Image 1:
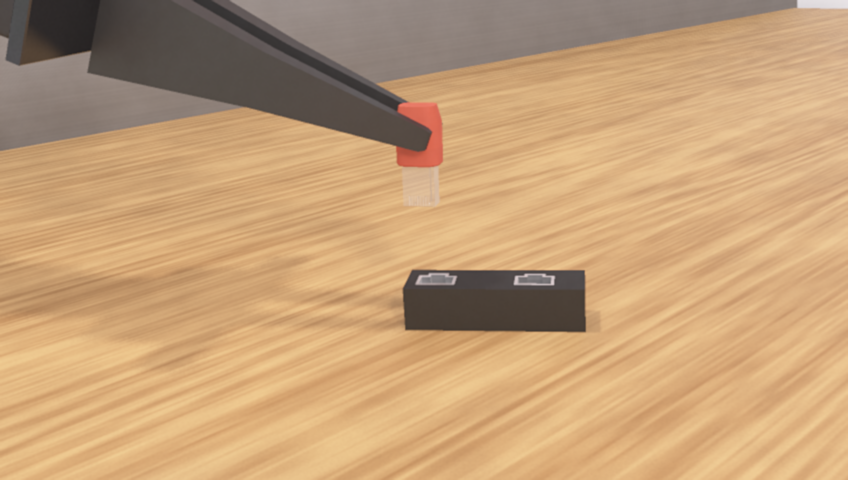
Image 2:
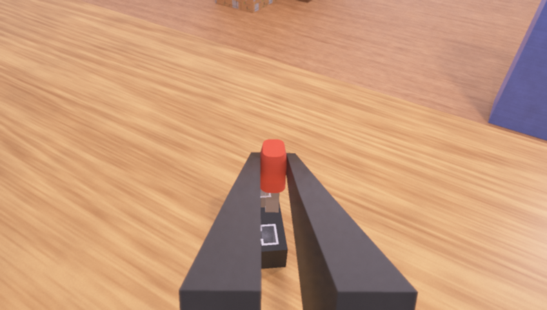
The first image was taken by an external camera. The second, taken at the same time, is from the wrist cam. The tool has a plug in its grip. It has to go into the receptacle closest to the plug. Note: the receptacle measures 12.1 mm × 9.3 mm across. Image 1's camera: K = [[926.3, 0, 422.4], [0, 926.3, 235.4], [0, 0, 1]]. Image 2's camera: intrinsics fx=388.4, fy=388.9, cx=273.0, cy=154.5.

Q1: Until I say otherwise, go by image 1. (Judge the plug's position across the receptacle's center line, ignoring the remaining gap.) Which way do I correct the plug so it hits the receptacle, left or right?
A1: right
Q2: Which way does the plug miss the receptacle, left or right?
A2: left
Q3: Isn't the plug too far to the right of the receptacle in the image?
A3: No
